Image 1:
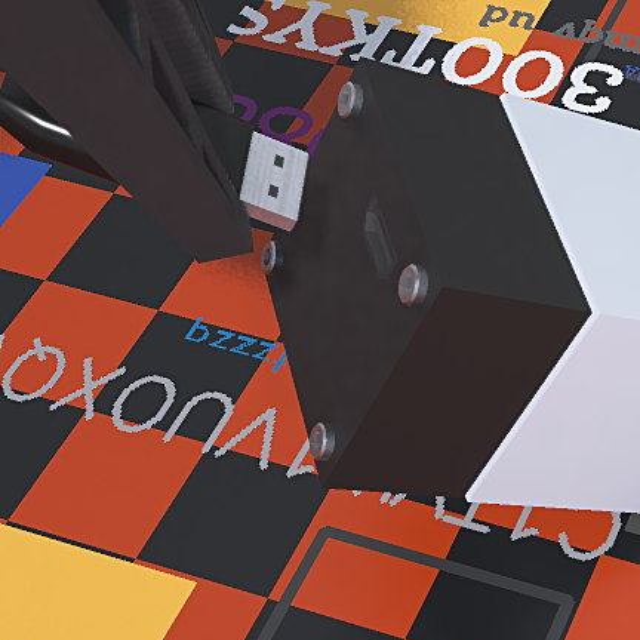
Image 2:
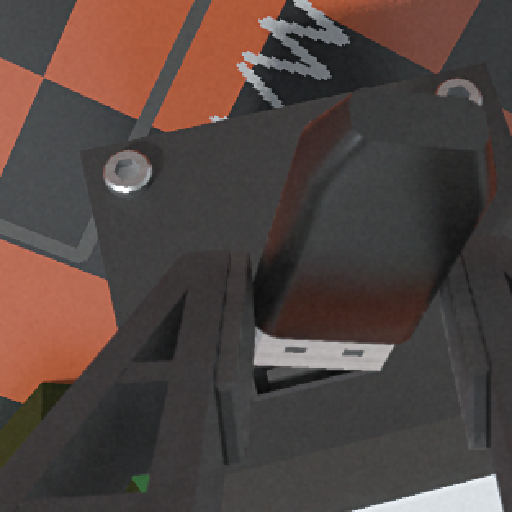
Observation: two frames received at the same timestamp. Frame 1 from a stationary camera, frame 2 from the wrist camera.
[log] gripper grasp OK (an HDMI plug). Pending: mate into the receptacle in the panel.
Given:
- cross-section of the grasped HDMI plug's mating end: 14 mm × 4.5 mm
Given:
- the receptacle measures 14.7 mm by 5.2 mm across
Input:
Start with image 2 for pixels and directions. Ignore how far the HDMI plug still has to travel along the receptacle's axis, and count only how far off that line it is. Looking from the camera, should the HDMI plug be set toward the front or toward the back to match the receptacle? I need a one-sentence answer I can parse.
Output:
It should be set toward the back.
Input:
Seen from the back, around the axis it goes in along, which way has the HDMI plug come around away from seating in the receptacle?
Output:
Clockwise
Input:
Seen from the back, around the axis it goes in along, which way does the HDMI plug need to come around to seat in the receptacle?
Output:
Counterclockwise
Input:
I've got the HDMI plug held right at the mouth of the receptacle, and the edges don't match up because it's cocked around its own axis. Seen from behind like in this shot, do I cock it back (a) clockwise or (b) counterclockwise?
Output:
b
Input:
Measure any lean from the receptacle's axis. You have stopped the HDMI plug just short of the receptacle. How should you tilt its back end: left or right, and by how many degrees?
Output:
Left, 14.8°
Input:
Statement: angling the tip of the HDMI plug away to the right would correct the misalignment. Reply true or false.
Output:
true
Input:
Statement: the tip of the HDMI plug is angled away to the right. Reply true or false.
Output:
false
